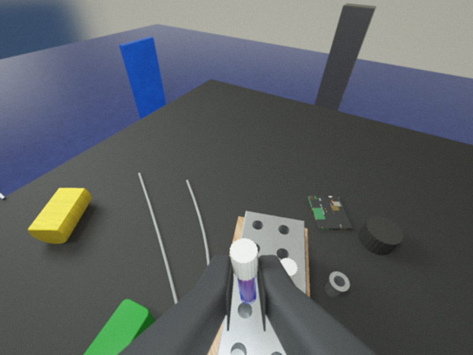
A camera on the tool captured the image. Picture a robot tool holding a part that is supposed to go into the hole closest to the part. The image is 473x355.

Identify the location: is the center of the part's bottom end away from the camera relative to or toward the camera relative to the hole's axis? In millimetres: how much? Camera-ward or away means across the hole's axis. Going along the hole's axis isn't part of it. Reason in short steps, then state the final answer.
Tip at (248, 296), hole at (244, 310)
Gap along the axis ≈ 30.8 mm
Pushed straight in, it lands at (244, 314)
Its miss has a component of 4.7 px toward the camera
Scale that way ≈ 1.85 px/mm
Offset = 4.7 / 1.85 = 2.5 mm
Answer: Toward, 2.5 mm
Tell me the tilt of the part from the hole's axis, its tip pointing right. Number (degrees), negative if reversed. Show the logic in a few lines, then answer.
Tip at (248, 296)
30 mm back along its center line: (245, 266)
If it were straight, that would be at (253, 269)
The difference has a component of 8.9 px left
At about 2.47 px/mm, that's 8.9 / 2.47 = 3.6 mm
Its top leans asin(3.6 / 30) = 7° that way, so its tip points right
Answer: 7
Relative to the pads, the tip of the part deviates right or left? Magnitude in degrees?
Right, 2 degrees
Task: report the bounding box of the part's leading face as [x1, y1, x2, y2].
[240, 288, 255, 304]
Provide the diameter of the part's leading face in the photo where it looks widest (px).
16 px
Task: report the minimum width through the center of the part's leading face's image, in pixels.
15 px
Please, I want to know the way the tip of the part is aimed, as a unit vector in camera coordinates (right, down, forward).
[0.08, 0.75, 0.65]
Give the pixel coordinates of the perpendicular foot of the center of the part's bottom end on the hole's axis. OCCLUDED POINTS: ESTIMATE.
(248, 290)
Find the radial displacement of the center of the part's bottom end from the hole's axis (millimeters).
2.6 mm
